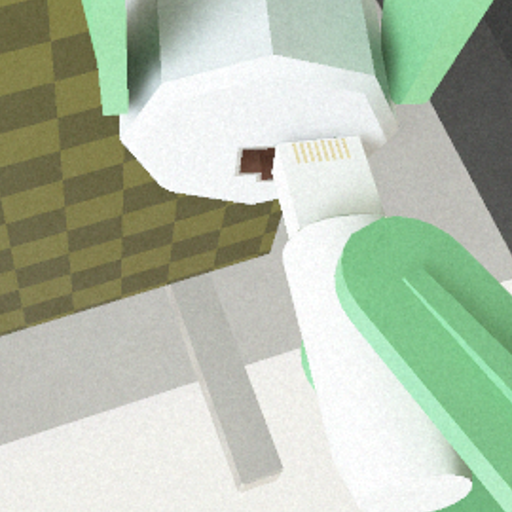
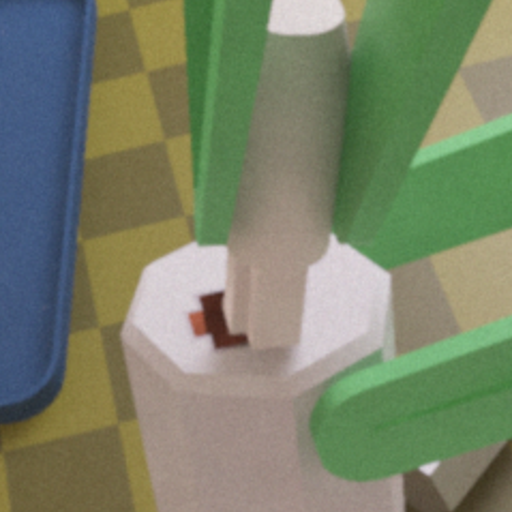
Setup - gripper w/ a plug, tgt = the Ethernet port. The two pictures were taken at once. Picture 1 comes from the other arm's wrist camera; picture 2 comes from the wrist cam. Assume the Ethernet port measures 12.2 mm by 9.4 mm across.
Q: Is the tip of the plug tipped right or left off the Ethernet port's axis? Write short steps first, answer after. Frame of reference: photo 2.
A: Tip at (266, 318)
30 mm back along its center line: (281, 141)
If it were straight, that would be at (242, 134)
The difference has a component of 36.8 px right
At about 8.14 px/mm, that's 36.8 / 8.14 = 4.5 mm
Its back end leans asin(4.5 / 30) = 9° that way, so its tip points left
Final answer: left
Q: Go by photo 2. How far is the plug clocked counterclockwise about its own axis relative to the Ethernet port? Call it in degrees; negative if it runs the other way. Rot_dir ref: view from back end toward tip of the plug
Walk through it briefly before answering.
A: Across its tip, its midline runs from (235, 321) to (298, 315)
Matched to the Ethernet port, that would run from (235, 322) to (297, 315)
So it's rolled about 2° clockwise
Final answer: -2
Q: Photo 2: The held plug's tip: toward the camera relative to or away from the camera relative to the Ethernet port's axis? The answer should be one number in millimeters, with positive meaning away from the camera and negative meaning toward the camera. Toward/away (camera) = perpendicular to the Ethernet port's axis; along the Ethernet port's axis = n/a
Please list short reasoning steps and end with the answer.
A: Photo 2: tip at (266, 318), Ethernet port at (231, 316)
Photo 1: tip at (314, 153), Ethernet port at (282, 159)
Let g be the gap along the axis, d the offset away from photo 2's camera, and s the offset to the right in photo 2
s ≈ 4.8 mm
In photo 2 it looks -1.0 mm out along the axis: 0.77 g + 0.64 d - 0.01 s = -1.0
In photo 1 it looks 4.5 mm across the axis (right is positive): -0.96 d + 0.3 s = 4.5
Solving: g = 1.4 mm, d = -3.2 mm
Final answer: -3.2
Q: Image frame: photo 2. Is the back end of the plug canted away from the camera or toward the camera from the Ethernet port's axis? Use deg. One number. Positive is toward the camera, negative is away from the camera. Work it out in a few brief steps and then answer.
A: If it were straight, the plug would be seen about 50° from end-on
It's seen about 46° from end-on
Its back end leans 50 - 46 = 4° toward the camera, so its tip points away from the camera
Final answer: 4
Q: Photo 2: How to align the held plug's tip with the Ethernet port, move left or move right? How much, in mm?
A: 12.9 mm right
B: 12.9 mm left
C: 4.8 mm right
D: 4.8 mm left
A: D
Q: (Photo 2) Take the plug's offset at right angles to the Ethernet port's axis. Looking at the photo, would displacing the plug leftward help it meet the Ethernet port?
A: Yes
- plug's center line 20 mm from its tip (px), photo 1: (350, 274)
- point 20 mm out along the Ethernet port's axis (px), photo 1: (299, 289)
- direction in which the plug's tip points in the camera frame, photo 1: [-0.12, -0.74, 0.66]
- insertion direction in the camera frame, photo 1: [-0.04, -0.83, 0.56]
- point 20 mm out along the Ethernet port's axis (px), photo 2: (213, 200)
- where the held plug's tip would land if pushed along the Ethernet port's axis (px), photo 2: (267, 327)
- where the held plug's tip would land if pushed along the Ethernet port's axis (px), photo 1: (313, 143)
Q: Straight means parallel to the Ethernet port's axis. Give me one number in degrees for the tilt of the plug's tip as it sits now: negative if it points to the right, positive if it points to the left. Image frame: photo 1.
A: +6°
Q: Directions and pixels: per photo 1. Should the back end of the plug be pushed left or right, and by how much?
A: Left, 6°
